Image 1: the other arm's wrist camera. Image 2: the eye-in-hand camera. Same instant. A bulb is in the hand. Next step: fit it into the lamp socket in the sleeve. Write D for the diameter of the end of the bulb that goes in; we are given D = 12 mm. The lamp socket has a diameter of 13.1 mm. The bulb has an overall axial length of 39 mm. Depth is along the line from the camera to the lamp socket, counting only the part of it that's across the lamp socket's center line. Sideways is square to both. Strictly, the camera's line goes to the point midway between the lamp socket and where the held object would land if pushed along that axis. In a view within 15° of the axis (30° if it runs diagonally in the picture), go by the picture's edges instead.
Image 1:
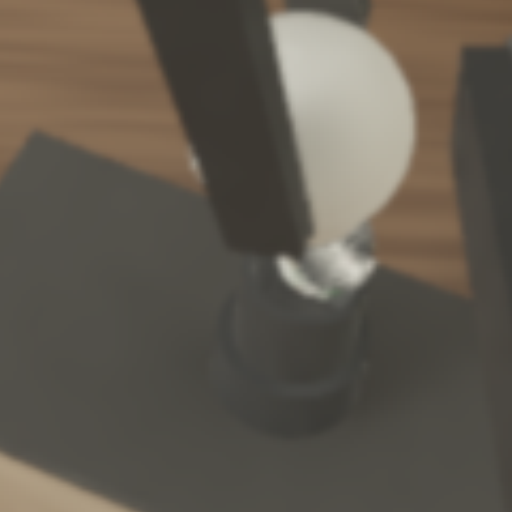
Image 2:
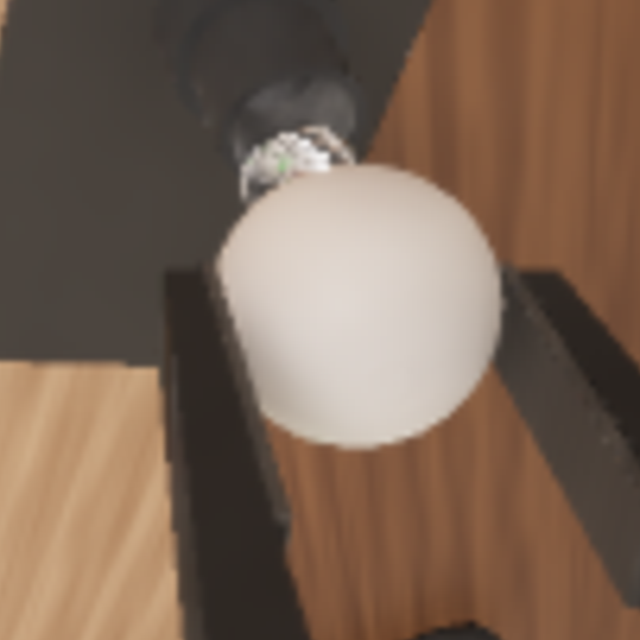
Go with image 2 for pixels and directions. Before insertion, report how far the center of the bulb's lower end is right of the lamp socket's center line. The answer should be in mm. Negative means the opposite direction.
-1.7

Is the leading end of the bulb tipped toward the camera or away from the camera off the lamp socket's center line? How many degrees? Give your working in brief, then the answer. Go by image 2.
If it were straight, the bulb would be seen about 43° from end-on
It's seen about 29° from end-on
Its back end leans 43 - 29 = 14° toward the camera, so its leading end points away from the camera
So: away, 14°
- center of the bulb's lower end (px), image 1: (327, 258)
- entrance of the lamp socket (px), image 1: (305, 272)
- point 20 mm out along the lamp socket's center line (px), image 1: (324, 170)
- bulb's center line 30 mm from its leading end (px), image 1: (295, 110)
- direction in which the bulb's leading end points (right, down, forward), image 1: [0.20, 0.59, 0.78]
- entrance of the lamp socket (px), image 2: (293, 128)
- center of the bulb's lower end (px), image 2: (296, 173)
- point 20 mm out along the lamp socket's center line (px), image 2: (350, 252)
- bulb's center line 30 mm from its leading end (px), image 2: (361, 323)
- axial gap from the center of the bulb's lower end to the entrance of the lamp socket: 4.7 mm
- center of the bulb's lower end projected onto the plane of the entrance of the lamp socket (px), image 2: (283, 146)
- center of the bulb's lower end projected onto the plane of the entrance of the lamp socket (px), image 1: (322, 281)
